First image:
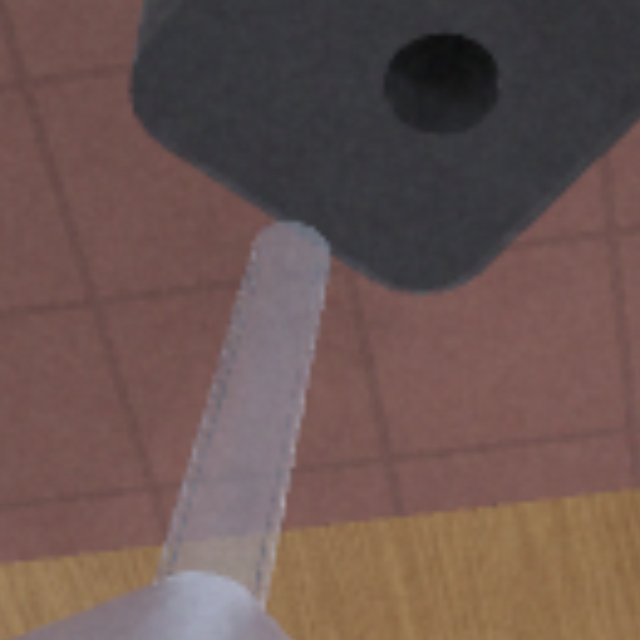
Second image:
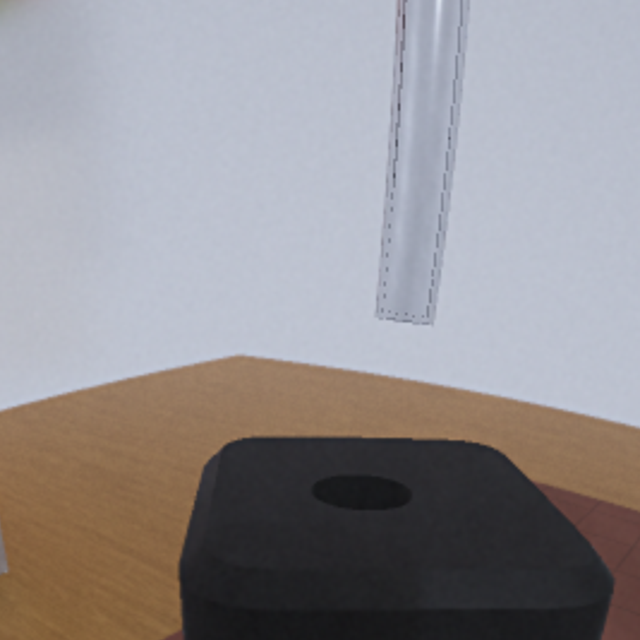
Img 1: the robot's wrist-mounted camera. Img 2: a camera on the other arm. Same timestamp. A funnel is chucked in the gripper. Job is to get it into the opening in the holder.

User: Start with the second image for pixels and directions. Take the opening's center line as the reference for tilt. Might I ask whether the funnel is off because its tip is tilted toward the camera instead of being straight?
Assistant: Yes
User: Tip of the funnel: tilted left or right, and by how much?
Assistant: Left by 4°
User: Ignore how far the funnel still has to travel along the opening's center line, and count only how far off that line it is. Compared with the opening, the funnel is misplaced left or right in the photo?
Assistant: Right
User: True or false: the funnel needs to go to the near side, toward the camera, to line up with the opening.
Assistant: True
